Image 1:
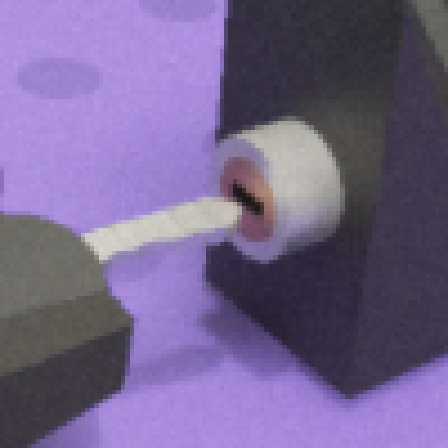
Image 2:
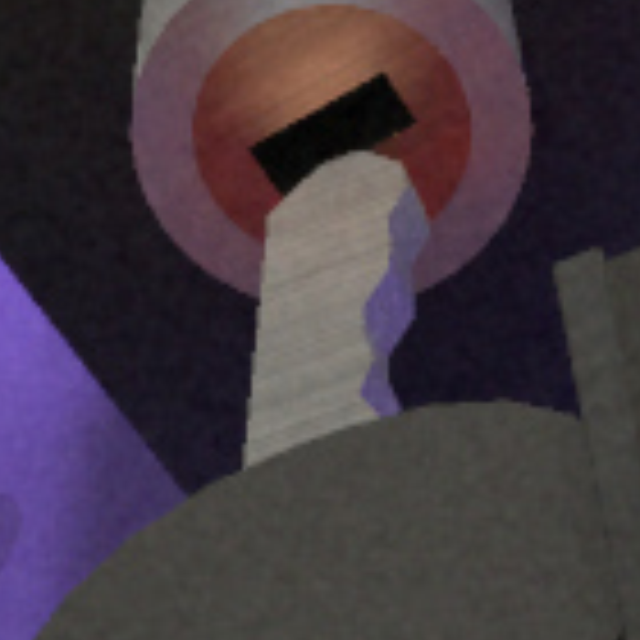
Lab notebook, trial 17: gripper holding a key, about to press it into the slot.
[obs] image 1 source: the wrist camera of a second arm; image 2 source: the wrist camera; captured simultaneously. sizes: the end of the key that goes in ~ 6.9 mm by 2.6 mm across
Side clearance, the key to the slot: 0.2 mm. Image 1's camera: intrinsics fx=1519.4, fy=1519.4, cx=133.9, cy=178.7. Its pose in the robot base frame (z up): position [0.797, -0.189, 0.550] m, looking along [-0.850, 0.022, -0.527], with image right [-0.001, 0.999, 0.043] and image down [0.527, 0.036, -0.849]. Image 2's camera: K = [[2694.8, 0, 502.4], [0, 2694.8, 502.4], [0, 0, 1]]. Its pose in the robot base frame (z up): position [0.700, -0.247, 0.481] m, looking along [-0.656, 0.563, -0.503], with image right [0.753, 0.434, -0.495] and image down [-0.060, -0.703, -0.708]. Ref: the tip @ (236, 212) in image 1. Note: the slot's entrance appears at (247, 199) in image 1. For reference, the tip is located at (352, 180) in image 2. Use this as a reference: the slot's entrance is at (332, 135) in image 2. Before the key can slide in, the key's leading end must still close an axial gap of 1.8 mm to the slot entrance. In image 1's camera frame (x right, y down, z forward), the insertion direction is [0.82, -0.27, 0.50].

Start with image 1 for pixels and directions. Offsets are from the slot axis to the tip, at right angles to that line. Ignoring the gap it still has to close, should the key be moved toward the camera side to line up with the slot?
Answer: Yes

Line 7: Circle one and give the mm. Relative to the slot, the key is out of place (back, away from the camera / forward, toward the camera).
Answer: Back, away from the camera, 1.1 mm

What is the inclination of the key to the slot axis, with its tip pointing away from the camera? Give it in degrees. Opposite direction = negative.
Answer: -3

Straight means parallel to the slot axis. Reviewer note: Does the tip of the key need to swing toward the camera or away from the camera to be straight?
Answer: The tip needs to swing 3° away from the camera.

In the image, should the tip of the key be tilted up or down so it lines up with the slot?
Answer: up

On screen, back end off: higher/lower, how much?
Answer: Higher, 2°

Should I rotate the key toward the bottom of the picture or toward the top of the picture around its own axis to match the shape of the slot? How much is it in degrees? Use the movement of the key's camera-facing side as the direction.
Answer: up, 7°

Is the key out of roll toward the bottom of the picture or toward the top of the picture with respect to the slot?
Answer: down
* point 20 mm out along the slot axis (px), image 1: (133, 240)
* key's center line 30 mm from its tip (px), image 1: (52, 270)
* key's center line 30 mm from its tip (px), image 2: (333, 562)
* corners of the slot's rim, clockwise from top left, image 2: (247, 147), (383, 70), (417, 122), (282, 198)
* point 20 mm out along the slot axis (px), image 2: (342, 348)
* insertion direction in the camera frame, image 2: [-0.07, -0.54, 0.84]
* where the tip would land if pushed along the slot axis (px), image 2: (350, 163)
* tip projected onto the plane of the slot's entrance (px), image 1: (246, 209)

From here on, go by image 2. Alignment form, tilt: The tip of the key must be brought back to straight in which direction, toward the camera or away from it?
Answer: The tip must be brought back 2° away from the camera.
